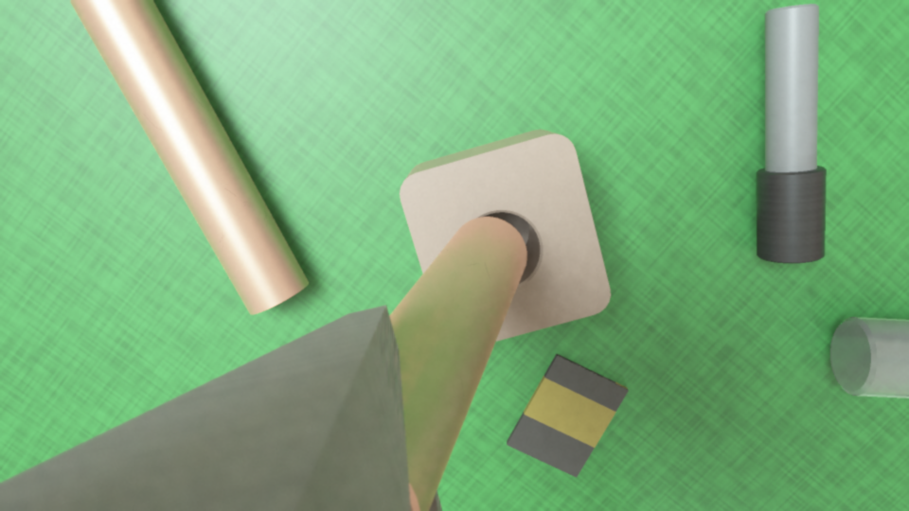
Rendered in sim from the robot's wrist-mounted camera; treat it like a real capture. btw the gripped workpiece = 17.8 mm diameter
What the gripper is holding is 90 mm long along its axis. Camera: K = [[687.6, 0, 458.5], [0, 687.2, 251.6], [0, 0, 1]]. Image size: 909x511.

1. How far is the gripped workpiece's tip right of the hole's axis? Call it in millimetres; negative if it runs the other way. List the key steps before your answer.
Leading end at x=488, y=254, hole at x=501, y=251
Gap along the axis ≈ 9.3 mm
Pushed straight in, it lands at x=486, y=246
Its miss has a component of 14.6 px left
Scale that way ≈ 4.13 px/mm
Offset = 14.6 / 4.13 = 3.5 mm
So: -3.5
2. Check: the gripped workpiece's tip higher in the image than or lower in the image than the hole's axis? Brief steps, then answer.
Leading end at x=488, y=254, hole at x=501, y=251
Gap along the axis ≈ 9.3 mm
Pushed straight in, it lands at x=486, y=246
Its miss has a component of 5.3 px up in the image
Scale that way ≈ 4.04 px/mm
Offset = 5.3 / 4.04 = 1.3 mm
So: higher
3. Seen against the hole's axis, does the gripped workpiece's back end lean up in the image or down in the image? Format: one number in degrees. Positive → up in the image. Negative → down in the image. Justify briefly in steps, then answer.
Leading end at x=488, y=254
50 mm back along its center line: x=433, y=349
If it were straight, that would be at x=501, y=322
The difference has a component of 29.5 px down in the image
At about 5.96 px/mm, that's 29.5 / 5.96 = 4.9 mm
Its back end leans asin(4.9 / 50) = 6° that way, so its leading end points up in the image
So: -6
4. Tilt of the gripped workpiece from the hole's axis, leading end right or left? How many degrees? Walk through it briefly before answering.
Leading end at x=488, y=254
50 mm back along its center line: x=433, y=349
If it were straight, that would be at x=501, y=322
The difference has a component of 68.2 px left
At about 6.27 px/mm, that's 68.2 / 6.27 = 10.9 mm
Its back end leans asin(10.9 / 50) = 13° that way, so its leading end points right
So: 13° right
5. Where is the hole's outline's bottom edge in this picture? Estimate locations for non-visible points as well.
x=500, y=289
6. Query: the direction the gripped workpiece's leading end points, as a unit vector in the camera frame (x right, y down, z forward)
[0.22, -0.30, 0.93]
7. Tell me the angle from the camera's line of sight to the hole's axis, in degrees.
13
